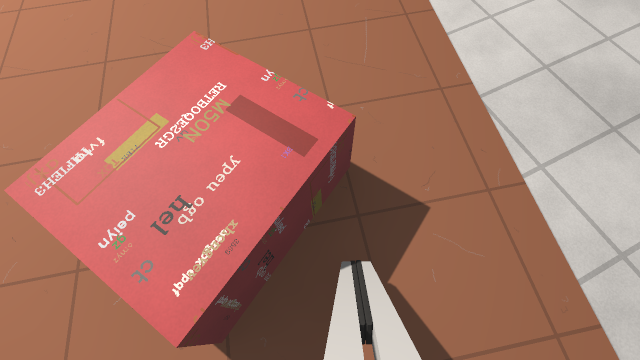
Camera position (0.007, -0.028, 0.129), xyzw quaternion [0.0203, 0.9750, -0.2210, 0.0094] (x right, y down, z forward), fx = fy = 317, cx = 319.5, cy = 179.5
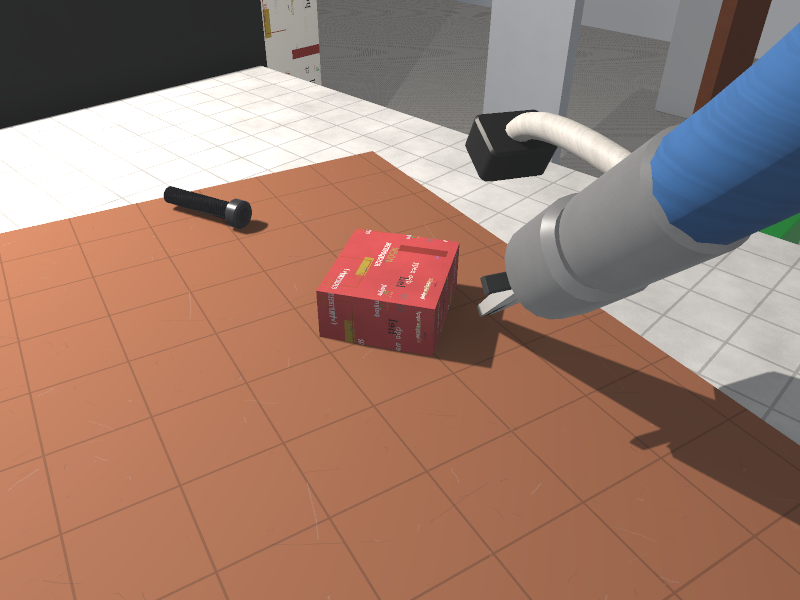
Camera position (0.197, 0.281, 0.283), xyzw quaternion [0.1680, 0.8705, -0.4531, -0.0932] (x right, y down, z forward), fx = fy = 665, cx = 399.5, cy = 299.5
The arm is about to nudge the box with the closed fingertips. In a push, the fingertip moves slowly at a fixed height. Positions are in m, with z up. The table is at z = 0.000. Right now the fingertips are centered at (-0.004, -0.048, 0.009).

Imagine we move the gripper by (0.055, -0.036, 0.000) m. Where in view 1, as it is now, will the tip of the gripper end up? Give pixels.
(217, 186)

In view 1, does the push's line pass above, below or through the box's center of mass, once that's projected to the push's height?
Through it

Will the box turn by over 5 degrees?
No

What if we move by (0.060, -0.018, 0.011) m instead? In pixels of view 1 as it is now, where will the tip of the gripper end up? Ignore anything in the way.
(188, 219)

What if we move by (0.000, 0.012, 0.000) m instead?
(358, 302)

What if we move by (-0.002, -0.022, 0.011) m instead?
(358, 202)
